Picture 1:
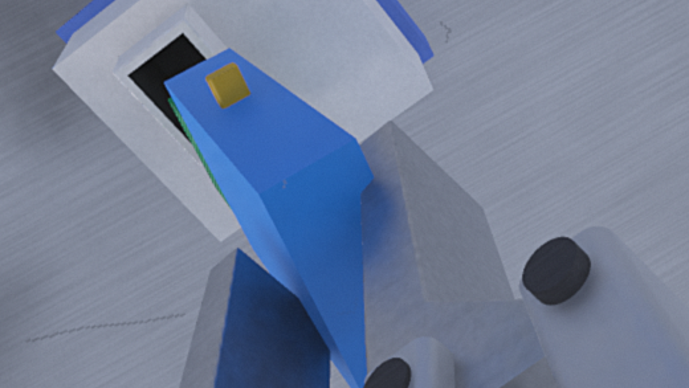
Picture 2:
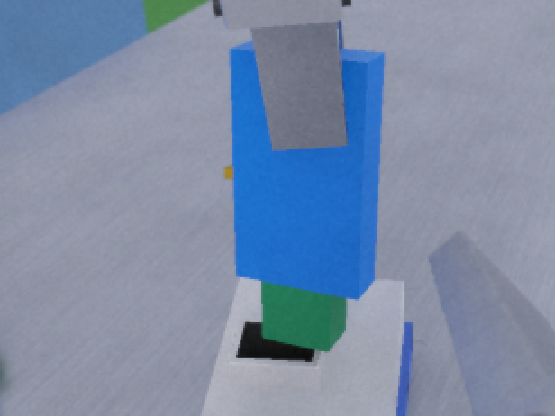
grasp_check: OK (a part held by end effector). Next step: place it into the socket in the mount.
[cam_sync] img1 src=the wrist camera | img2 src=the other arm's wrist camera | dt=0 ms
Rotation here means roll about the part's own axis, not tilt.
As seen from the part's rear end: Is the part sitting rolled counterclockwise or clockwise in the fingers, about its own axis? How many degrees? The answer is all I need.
22 deg clockwise
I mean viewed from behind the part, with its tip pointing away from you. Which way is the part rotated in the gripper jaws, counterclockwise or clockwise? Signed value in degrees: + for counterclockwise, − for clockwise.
-22
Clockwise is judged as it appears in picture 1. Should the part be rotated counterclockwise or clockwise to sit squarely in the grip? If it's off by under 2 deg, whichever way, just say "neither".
counterclockwise
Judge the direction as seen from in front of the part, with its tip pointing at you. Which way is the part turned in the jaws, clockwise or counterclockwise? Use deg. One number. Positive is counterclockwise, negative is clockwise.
22
